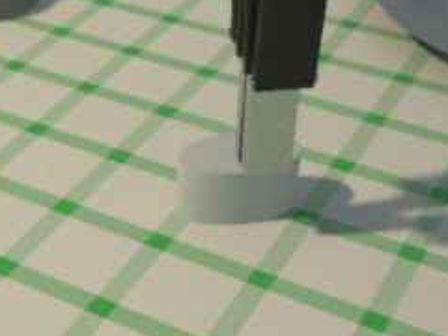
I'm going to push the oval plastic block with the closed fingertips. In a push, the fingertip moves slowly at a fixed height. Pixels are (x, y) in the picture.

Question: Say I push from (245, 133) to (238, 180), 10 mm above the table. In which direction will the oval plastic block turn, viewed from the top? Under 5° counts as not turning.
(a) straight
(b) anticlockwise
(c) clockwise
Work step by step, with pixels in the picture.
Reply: In the picture, it goes mostly down.
The center of mass is at (237, 178). Projected to the push's height, it's at (236, 187).
The push's line passes through the center of mass.
Pushing down, through the center of mass, slides it with almost no turn.
Answer: a
